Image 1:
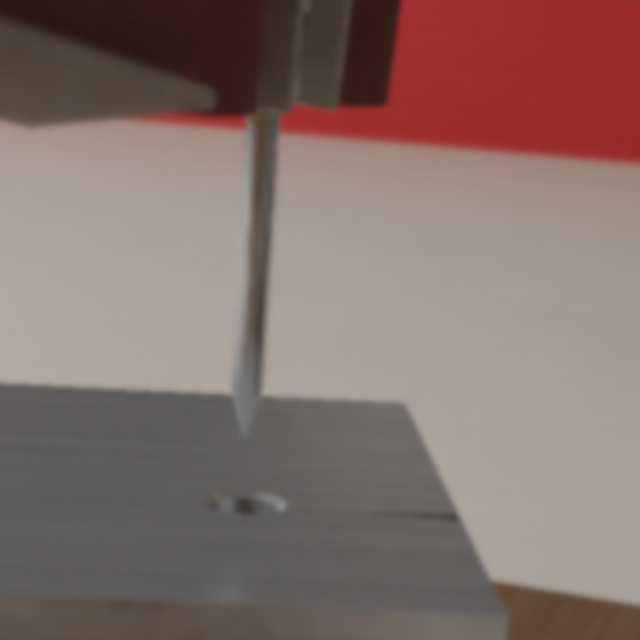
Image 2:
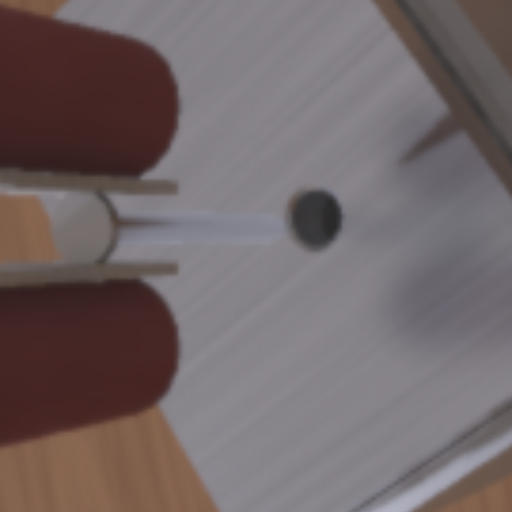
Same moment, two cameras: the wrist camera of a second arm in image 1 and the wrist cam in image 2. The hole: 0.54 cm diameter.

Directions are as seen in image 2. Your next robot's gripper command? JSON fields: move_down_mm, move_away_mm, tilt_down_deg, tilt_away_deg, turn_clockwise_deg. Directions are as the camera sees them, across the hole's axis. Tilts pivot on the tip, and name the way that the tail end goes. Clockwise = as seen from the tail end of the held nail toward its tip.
{"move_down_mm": -0.9, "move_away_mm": 0.3, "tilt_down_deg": 0, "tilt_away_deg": 0, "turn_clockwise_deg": 0}
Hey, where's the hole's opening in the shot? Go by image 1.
(244, 501)
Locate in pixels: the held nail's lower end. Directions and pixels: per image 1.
(244, 435)
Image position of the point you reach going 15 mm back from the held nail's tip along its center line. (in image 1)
(256, 233)
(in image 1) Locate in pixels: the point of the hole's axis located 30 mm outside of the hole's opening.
(268, 96)
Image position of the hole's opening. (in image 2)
(314, 217)
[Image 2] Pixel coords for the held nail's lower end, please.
(288, 227)
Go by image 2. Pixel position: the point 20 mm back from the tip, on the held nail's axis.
(164, 228)
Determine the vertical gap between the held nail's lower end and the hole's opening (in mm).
5.4
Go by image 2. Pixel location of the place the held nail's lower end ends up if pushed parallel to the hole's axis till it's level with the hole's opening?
(316, 227)
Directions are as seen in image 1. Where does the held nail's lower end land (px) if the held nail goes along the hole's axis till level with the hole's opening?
(240, 505)
